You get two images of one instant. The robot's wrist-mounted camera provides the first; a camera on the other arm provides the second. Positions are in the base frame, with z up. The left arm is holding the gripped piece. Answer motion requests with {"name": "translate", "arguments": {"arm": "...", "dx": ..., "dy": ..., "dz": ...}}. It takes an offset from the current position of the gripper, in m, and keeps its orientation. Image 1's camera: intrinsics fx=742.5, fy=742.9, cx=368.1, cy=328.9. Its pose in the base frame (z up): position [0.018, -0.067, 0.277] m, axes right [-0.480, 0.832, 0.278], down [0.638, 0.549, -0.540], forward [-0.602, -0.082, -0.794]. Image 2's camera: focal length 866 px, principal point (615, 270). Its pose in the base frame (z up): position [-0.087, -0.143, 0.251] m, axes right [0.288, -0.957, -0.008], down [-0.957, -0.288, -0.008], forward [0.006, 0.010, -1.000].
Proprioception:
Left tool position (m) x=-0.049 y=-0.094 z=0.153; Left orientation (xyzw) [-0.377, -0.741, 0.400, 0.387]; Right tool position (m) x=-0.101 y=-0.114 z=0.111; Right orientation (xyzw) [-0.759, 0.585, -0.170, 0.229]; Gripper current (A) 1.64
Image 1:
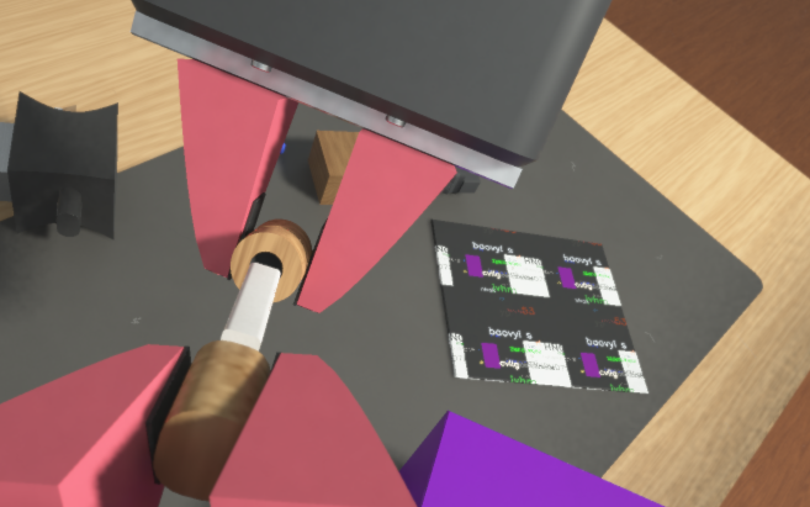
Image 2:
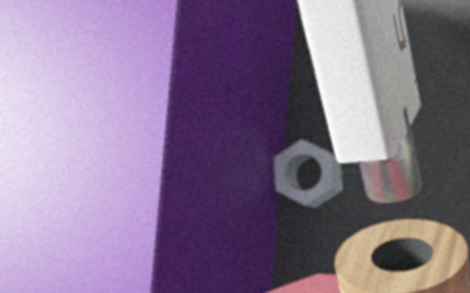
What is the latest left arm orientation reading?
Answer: [-0.377, -0.741, 0.400, 0.387]
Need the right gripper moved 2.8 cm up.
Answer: {"name": "translate", "arguments": {"arm": "right", "dx": 0.000, "dy": 0.000, "dz": 0.028}}
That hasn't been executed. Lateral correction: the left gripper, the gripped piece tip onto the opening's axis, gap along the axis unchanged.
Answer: {"name": "translate", "arguments": {"arm": "left", "dx": -0.002, "dy": -0.002, "dz": 0.003}}
